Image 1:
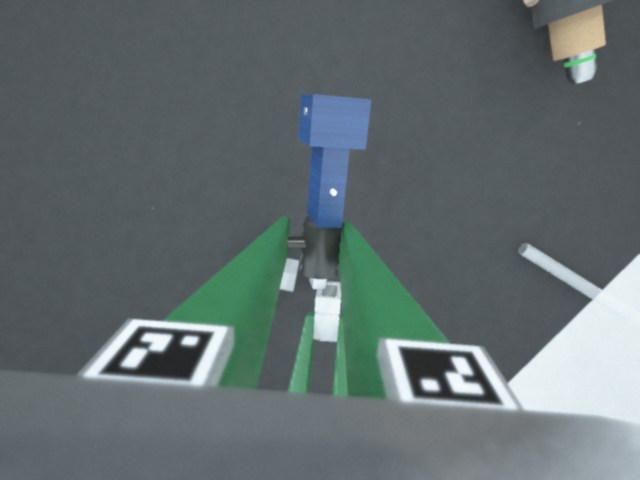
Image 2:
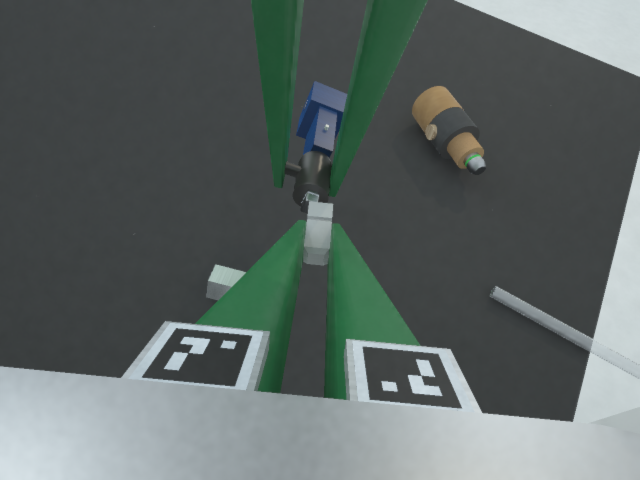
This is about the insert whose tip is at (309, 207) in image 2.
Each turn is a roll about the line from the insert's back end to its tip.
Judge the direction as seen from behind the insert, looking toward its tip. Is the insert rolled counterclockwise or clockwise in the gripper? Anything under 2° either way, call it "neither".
Counterclockwise
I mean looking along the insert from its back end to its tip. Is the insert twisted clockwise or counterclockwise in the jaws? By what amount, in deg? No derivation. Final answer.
Counterclockwise, 13°
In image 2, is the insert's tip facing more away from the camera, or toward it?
Toward
